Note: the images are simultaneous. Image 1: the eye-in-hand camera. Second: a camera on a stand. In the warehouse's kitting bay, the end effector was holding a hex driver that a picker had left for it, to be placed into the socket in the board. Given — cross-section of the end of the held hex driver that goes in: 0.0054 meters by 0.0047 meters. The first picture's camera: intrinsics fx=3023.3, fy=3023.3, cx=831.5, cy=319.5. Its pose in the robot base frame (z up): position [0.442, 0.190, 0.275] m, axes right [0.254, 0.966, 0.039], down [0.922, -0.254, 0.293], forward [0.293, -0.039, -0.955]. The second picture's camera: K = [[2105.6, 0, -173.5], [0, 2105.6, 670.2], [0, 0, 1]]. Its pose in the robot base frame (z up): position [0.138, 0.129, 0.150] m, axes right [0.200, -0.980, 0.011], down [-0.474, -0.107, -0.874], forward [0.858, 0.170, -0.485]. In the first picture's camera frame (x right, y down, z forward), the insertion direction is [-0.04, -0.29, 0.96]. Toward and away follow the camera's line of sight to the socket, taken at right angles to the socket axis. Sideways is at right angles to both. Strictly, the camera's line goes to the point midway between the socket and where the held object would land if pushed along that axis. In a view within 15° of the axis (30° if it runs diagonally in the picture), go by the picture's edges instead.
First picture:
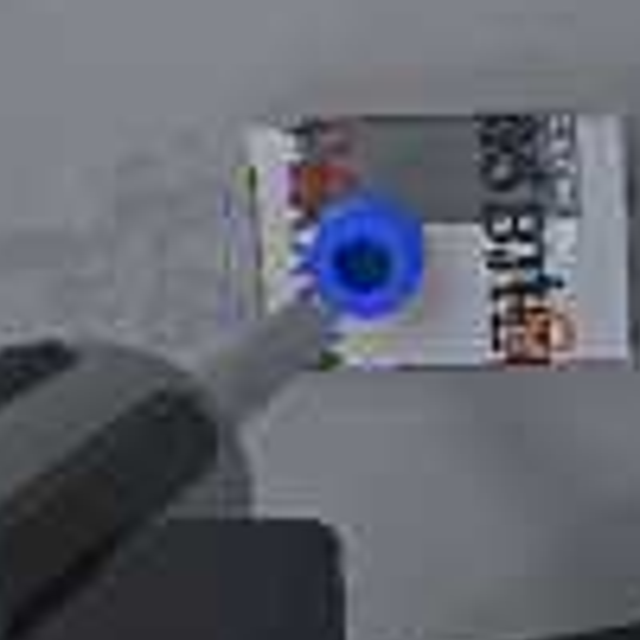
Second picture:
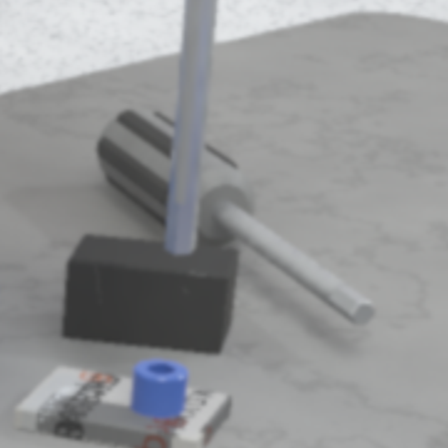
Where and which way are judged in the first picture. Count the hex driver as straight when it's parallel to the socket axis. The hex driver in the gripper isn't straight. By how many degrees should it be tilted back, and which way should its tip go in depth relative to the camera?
8°, tip toward the camera

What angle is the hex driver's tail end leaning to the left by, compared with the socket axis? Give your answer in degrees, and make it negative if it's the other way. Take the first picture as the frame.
6

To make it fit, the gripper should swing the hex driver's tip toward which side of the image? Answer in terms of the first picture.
Left

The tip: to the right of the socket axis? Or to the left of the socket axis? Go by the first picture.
Left

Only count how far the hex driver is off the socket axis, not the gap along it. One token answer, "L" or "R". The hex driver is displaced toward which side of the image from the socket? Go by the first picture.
L

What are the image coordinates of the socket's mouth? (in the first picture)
(362, 266)

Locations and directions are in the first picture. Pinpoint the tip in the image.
(307, 326)

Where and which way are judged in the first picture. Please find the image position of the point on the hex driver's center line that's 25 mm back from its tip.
(250, 372)

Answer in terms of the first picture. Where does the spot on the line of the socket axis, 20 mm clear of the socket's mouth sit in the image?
(336, 332)

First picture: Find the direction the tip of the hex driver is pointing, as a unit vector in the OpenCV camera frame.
[0.00, -0.14, 0.99]

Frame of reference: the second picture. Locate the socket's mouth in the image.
(160, 368)

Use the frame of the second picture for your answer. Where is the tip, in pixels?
(179, 249)

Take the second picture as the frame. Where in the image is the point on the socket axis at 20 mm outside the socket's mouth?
(170, 263)

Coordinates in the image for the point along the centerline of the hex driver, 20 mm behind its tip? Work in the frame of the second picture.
(189, 142)

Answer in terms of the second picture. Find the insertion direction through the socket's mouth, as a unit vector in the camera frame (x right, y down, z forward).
[-0.01, 0.87, 0.49]

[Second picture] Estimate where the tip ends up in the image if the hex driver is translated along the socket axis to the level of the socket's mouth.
(168, 373)

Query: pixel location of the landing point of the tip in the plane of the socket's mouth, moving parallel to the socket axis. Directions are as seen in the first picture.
(340, 249)

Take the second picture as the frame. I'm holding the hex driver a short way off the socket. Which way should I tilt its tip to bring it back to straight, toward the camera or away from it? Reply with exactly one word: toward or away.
toward
